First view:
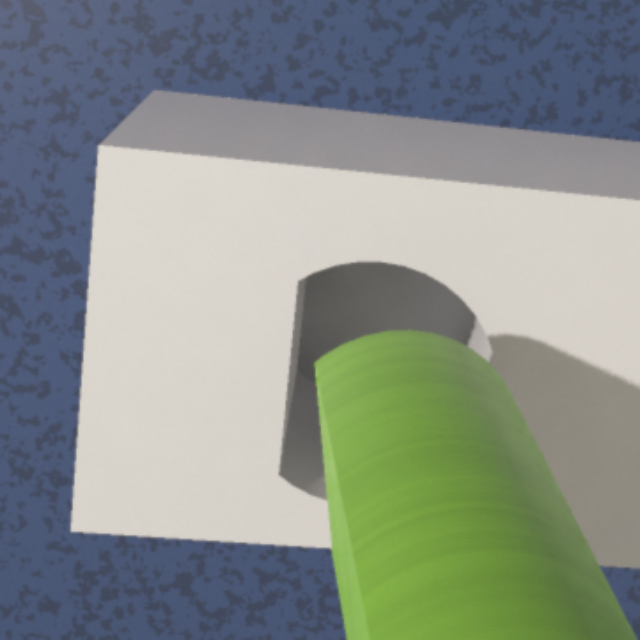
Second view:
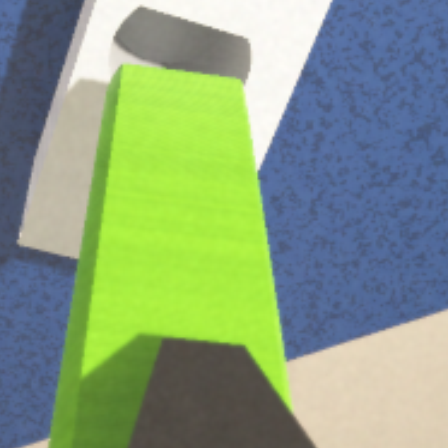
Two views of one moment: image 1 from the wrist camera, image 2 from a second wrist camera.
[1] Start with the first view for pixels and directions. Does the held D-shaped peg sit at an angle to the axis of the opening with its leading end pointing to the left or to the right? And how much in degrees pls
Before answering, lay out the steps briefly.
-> Leading end at x=395, y=446
30 mm back along its center line: x=425, y=545
If it were straight, that would be at x=397, y=536
The difference has a component of 28.0 px to the right
At about 7.77 px/mm, that's 28.0 / 7.77 = 3.6 mm
Its rear end leans asin(3.6 / 30) = 7° that way, so its leading end points to the left
Answer: 7 degrees left

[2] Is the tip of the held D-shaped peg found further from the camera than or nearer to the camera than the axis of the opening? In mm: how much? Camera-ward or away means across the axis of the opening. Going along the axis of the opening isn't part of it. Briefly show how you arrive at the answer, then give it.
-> The first view: leading end at x=395, y=446, opening at x=367, y=385
The second view: leading end at x=175, y=103, opening at x=180, y=61
Let g be the gap along the axis, d the offset away from the first view's camera, and s the offset to the right in the first view
s ≈ 4.4 mm
In the first view it looks 8.9 mm out along the axis: 0.34 g + 0.94 d - 0.02 s = 8.9
In the second view it looks 10.8 mm out along the axis: 0.38 g - 0.38 d + 0.84 s = 10.8
Solving: g = 20.8 mm, d = 2.1 mm
Answer: 2.1 mm further

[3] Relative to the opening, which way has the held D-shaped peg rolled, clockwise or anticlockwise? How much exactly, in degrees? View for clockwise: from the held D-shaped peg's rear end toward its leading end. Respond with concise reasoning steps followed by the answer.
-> Across its leading end, its midline runs from x=303, y=459 to x=485, y=433
Matched to the opening, that would run from x=303, y=444 to x=484, y=448
So it's rolled about 10° anticlockwise
Answer: 10 degrees anticlockwise

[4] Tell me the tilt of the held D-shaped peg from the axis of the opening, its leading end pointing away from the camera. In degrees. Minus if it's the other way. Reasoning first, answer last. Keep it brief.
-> Leading end at x=395, y=446
30 mm back along its center line: x=425, y=545
If it were straight, that would be at x=397, y=536
The difference has a component of 10.3 px further from the camera
At about 7.17 px/mm, that's 10.3 / 7.17 = 1.4 mm
Its rear end leans asin(1.4 / 30) = 3° that way, so its leading end points nearer to the camera
Answer: -3
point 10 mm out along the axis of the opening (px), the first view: x=367, y=408
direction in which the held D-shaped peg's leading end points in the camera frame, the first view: [-0.24, -0.25, 0.94]
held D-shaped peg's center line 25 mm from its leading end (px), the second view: x=175, y=157
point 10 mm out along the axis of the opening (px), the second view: x=183, y=74
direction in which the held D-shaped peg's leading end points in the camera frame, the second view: [0.01, -0.46, 0.89]
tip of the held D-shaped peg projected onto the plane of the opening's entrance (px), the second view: x=170, y=73
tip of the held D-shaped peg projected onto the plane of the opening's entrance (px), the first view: x=394, y=396
